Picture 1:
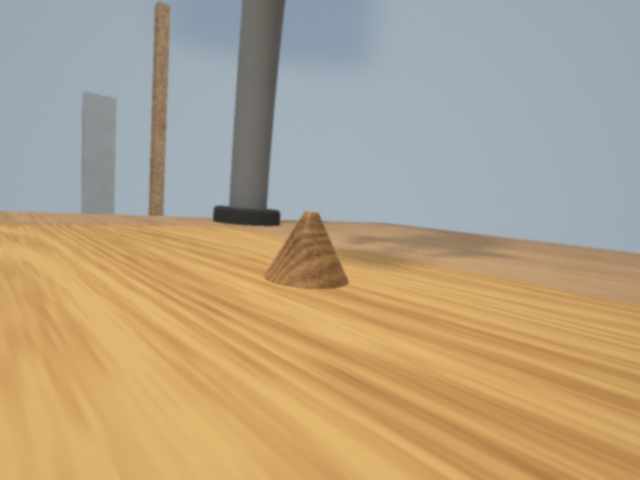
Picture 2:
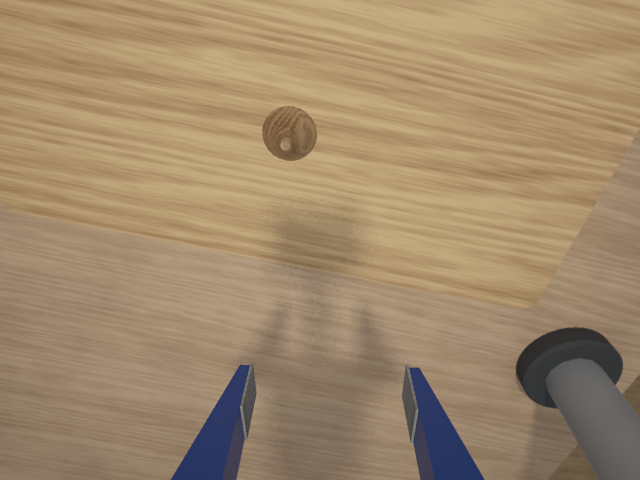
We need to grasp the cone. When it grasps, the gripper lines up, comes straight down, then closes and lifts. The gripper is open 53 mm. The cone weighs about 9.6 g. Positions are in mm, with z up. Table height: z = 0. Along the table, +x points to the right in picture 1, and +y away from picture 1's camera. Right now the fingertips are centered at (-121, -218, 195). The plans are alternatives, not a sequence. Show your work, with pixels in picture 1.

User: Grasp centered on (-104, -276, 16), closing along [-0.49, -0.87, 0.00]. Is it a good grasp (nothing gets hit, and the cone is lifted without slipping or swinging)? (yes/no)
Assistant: Open fingertips: (308, 254) and (361, 245)
Their height above the table: 16 mm
Way in: clear.
The fingers overlap it by 7 mm from their tips.
They meet a corner or a slope.
That's too steep for friction to hold.
Answer: no

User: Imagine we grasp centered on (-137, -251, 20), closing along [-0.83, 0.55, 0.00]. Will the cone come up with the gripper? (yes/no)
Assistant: Open fingertips: (236, 225) and (314, 237)
Their height above the table: 20 mm
Way in: a finger hits the cone at (316, 212).
Answer: no
